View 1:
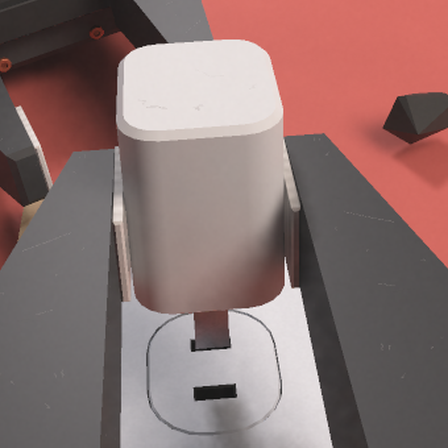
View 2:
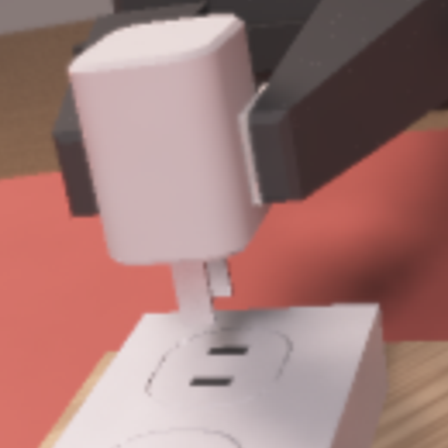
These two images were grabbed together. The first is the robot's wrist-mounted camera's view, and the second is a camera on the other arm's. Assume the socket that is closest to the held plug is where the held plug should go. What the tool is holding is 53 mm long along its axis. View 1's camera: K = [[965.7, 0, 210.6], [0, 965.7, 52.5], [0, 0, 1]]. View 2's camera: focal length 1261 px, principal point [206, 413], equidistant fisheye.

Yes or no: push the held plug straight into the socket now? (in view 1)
Yes. It's lined up and straight, so slide it straight in.
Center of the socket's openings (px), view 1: [212, 367]
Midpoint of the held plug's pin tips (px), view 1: [210, 321]
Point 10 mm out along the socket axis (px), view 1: [210, 329]
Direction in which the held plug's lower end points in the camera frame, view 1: [0.04, 0.88, 0.47]
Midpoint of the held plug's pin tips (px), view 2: [209, 310]
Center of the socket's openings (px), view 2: [219, 365]
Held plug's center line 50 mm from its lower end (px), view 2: [160, 56]
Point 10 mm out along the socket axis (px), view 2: [211, 319]
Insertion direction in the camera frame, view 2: [0.17, 0.86, 0.47]
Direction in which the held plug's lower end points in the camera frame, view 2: [0.17, 0.86, 0.47]
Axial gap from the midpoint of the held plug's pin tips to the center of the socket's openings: 12.0 mm
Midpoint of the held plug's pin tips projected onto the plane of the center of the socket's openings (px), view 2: [219, 366]
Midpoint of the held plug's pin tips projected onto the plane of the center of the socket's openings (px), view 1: [212, 367]
